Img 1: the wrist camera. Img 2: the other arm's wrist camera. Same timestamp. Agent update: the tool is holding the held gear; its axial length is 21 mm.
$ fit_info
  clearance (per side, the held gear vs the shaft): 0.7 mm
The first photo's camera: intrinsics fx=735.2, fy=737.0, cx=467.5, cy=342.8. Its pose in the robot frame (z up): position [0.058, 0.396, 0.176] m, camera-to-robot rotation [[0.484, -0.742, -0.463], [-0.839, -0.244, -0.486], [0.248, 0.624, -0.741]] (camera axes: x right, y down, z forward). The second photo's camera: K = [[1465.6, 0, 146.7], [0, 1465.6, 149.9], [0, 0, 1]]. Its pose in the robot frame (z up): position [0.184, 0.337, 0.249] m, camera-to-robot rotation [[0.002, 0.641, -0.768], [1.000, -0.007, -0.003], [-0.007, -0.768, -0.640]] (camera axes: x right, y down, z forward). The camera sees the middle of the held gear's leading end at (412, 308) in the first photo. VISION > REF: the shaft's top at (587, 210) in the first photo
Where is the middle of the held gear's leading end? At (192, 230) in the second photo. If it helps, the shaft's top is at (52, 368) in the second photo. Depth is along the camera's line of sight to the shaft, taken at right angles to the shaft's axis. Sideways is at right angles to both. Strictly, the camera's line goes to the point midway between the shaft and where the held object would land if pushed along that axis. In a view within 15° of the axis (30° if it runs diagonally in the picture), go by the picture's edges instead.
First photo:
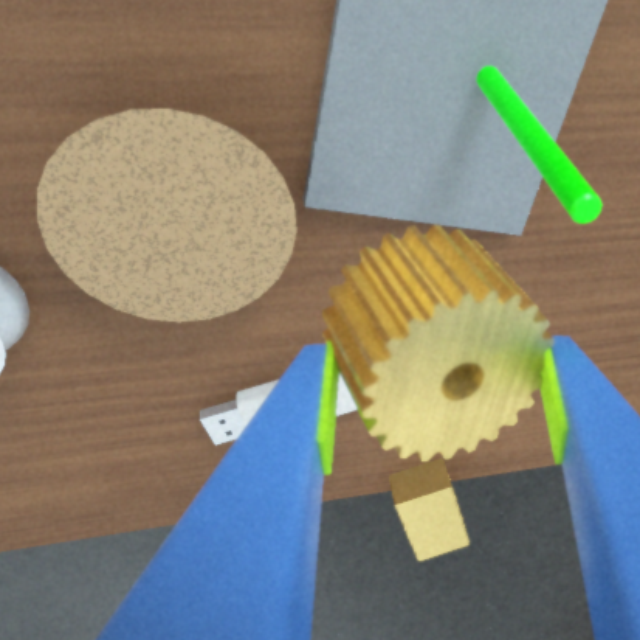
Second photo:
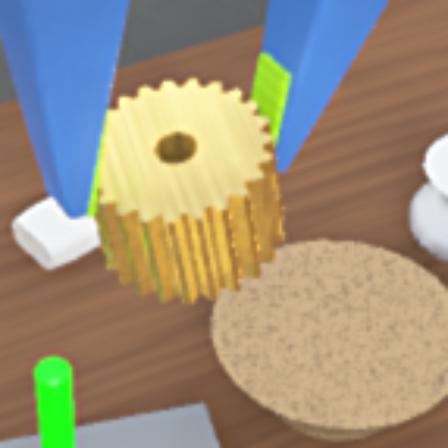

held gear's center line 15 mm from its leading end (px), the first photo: (447, 359)
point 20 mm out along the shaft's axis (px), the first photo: (634, 273)
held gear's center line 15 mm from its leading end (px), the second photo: (180, 172)
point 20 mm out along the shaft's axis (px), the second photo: (46, 280)
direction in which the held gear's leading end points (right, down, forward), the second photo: [0.15, 0.68, 0.72]
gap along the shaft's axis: 6 mm
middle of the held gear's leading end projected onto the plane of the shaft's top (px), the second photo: (192, 255)
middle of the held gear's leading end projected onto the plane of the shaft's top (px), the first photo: (406, 288)
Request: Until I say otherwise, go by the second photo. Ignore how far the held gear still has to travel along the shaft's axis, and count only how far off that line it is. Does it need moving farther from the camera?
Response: No.
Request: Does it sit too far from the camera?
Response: Yes.
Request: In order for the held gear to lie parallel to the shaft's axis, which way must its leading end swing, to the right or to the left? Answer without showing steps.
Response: left
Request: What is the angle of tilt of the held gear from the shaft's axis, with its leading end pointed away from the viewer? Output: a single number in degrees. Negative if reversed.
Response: 7
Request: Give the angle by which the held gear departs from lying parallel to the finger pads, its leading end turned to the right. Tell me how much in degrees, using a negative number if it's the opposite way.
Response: 21
